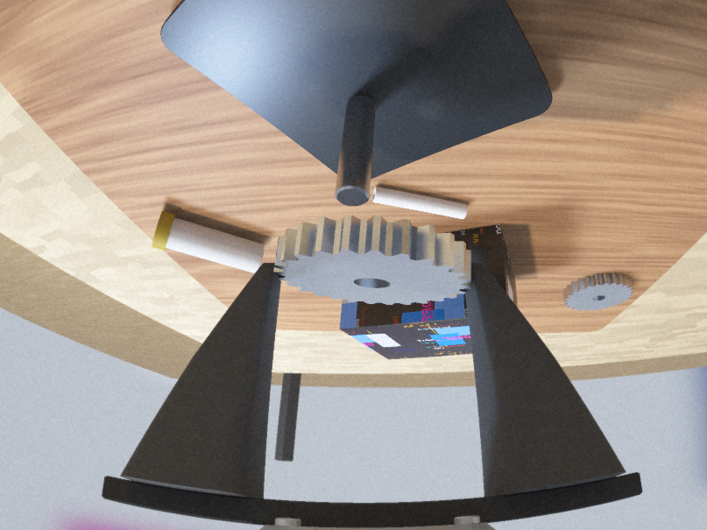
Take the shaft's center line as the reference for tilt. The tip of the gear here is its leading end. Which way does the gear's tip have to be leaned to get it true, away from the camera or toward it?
Away
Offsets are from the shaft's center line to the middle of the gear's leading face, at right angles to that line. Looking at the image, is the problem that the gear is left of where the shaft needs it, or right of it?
It's right of it.
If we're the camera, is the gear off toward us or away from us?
away from us
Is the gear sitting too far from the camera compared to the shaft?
Yes
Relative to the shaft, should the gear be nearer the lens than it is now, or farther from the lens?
Nearer
